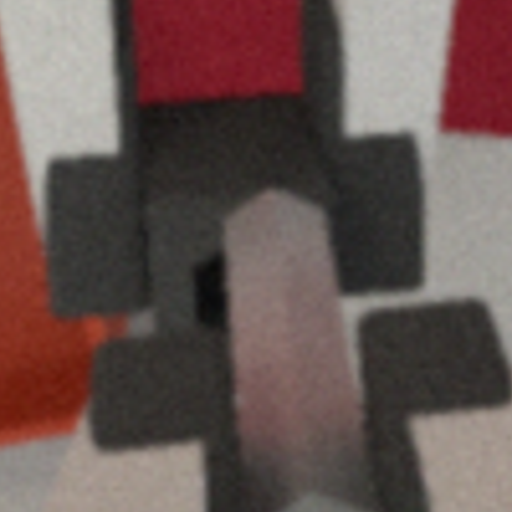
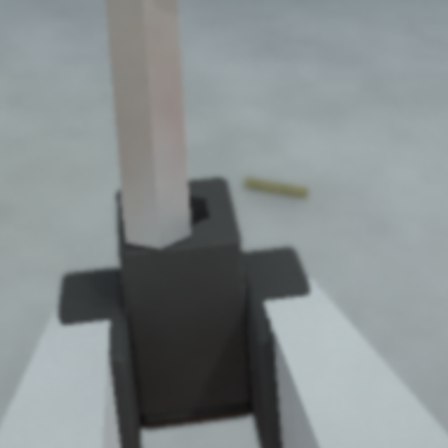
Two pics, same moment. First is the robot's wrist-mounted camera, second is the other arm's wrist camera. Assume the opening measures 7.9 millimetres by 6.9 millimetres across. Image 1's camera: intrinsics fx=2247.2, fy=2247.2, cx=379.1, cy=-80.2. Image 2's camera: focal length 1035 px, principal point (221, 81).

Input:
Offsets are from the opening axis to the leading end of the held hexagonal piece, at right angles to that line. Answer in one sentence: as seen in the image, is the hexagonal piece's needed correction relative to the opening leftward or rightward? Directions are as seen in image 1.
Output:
Its needed correction is leftward.

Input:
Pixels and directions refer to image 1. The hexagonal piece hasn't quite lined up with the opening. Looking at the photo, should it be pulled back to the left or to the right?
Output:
It should be pulled back to the left.

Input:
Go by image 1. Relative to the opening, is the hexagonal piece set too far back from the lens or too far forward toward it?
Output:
Too far forward toward the lens, 3.2 mm.

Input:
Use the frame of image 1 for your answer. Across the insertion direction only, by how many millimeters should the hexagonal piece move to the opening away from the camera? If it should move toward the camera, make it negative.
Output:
+3.2 mm

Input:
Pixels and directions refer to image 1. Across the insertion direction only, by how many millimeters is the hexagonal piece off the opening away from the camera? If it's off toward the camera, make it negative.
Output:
-3.2 mm

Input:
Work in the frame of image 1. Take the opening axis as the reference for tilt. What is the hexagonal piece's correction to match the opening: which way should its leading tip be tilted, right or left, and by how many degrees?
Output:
Left, 2 degrees
